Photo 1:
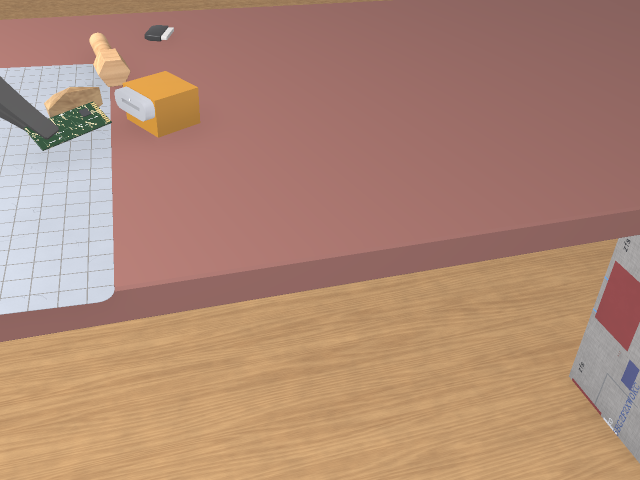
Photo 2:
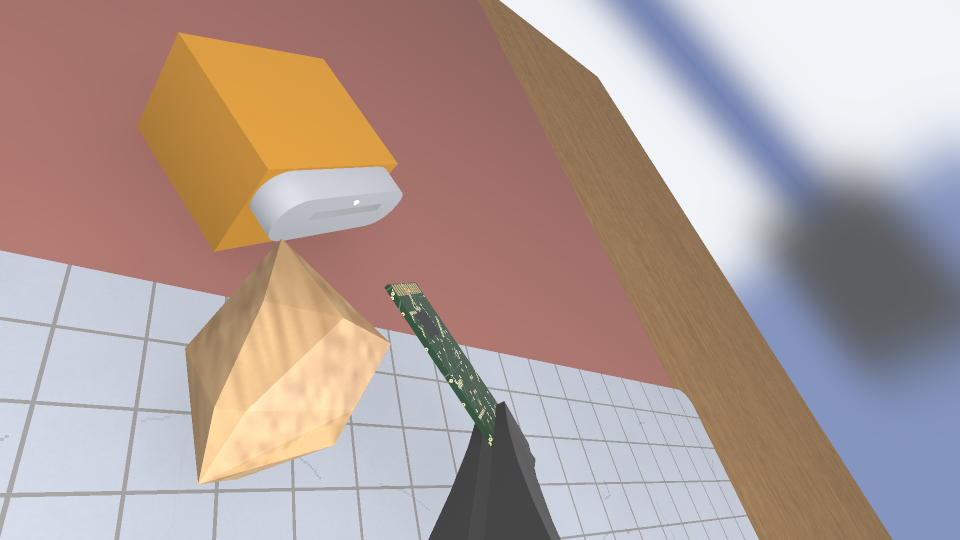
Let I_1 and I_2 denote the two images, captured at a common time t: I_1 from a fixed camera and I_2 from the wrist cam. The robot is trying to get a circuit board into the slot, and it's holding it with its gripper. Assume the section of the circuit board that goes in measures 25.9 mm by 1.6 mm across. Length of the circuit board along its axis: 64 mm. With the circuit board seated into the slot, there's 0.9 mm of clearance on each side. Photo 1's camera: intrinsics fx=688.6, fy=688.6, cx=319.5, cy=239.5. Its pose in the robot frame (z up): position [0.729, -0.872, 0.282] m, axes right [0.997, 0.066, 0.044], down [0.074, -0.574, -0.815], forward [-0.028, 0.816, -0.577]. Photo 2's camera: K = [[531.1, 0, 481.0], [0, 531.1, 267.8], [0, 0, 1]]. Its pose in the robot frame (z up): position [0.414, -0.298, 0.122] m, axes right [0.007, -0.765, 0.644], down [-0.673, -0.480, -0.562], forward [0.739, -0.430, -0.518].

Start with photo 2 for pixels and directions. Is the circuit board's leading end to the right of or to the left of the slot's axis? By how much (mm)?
Right, 1.0 mm
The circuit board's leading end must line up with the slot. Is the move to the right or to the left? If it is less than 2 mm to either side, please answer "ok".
ok
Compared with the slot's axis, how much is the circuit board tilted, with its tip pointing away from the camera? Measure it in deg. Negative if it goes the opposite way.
-4.3
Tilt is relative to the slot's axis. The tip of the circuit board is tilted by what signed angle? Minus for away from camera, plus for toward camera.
+4.3°
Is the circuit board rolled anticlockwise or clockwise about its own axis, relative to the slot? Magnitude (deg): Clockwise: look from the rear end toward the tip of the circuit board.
Clockwise, 25.2 deg
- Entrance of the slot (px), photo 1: (130, 104)
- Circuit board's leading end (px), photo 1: (102, 112)
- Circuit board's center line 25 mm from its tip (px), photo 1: (76, 122)
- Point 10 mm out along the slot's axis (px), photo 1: (120, 107)
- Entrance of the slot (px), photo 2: (347, 211)
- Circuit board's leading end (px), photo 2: (401, 284)
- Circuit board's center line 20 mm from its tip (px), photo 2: (440, 343)
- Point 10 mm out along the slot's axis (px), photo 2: (366, 238)
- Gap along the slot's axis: 27.1 mm
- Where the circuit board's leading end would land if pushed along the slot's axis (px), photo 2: (350, 209)
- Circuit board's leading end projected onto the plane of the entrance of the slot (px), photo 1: (130, 103)
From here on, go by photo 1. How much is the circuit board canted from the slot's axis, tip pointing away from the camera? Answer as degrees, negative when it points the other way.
1.5
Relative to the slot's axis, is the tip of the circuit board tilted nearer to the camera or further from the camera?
Further
